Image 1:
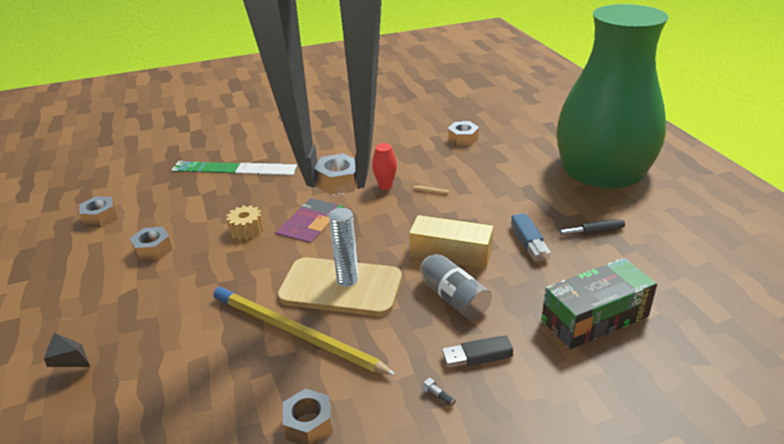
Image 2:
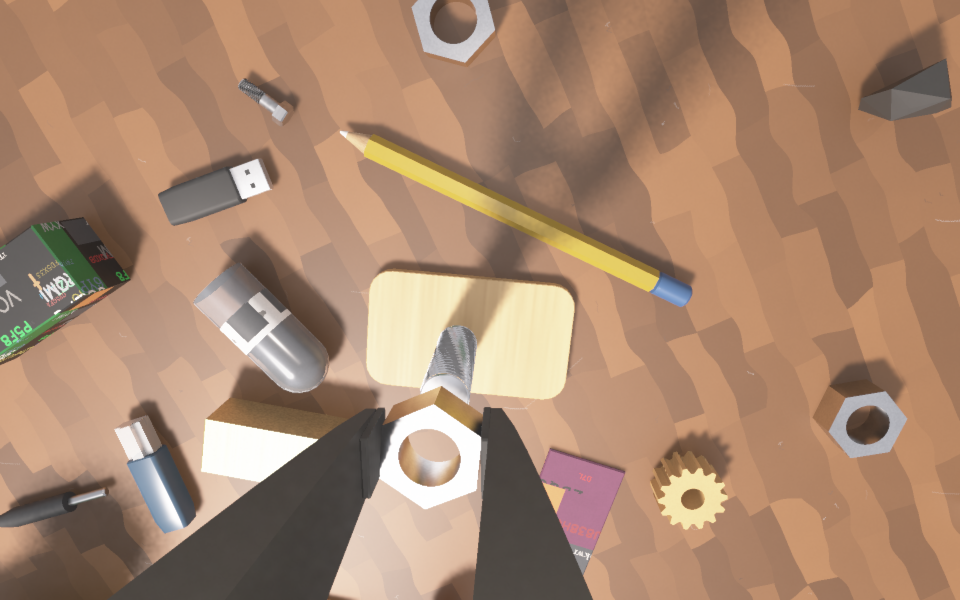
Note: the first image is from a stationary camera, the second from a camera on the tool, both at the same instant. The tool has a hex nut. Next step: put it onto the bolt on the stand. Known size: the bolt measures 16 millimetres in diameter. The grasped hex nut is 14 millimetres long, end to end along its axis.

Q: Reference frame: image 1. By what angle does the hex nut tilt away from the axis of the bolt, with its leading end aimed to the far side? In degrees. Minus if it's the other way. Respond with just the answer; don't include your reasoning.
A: 1
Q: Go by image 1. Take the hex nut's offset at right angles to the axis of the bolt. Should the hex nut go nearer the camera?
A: Yes
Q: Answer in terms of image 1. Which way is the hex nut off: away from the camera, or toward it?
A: away
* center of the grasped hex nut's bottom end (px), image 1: (338, 183)
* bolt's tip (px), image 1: (340, 214)
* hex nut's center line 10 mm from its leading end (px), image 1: (337, 169)
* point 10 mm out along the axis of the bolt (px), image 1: (339, 201)
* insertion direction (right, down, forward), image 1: [0.04, 0.82, 0.57]
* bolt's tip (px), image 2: (444, 397)
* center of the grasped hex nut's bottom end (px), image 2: (437, 435)
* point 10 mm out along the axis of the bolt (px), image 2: (441, 410)
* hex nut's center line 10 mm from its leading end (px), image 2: (431, 451)
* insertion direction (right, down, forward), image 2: [0.04, -0.23, 0.97]
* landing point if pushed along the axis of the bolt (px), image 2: (444, 403)
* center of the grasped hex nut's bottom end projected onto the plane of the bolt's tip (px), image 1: (341, 212)
